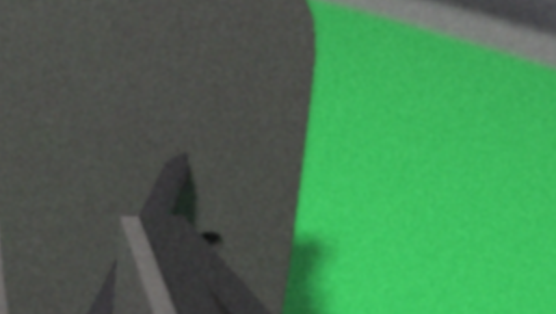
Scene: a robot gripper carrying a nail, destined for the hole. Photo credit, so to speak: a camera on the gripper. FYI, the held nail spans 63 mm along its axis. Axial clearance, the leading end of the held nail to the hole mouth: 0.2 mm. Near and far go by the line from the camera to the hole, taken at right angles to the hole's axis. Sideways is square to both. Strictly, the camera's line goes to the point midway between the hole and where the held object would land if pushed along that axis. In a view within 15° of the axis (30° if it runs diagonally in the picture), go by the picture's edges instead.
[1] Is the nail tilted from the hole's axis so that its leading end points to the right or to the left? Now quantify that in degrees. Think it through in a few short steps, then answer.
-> Leading end at (185, 153)
30 mm back along its center line: (120, 286)
If it were straight, that would be at (229, 264)
The difference has a component of 110.3 px to the left
At about 10.87 px/mm, that's 110.3 / 10.87 = 10.1 mm
Its tail end leans asin(10.1 / 30) = 20° that way, so its leading end points to the right
Answer: Right, 20°
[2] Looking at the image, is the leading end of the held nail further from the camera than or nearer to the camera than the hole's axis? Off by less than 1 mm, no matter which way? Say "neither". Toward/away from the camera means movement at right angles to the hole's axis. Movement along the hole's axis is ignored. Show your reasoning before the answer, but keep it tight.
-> Leading end at (185, 153), hole at (209, 244)
Gap along the axis ≈ 0.2 mm
Pushed straight in, it lands at (184, 152)
Its miss has a component of 94.4 px nearer to the camera
Scale that way ≈ 7.85 px/mm
Offset = 94.4 / 7.85 = 12.0 mm
Answer: Nearer
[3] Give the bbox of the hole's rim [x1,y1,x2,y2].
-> [194, 231, 223, 257]
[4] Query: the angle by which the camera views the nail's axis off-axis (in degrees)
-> 27°
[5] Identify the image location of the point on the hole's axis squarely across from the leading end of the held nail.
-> (209, 245)
